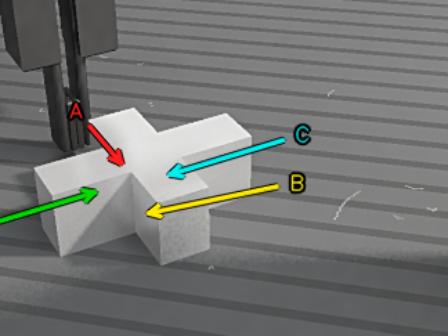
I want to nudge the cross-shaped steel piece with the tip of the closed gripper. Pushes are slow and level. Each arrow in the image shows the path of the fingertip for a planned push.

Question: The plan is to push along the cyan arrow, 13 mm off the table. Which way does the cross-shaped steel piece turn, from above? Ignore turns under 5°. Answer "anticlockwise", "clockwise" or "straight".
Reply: straight
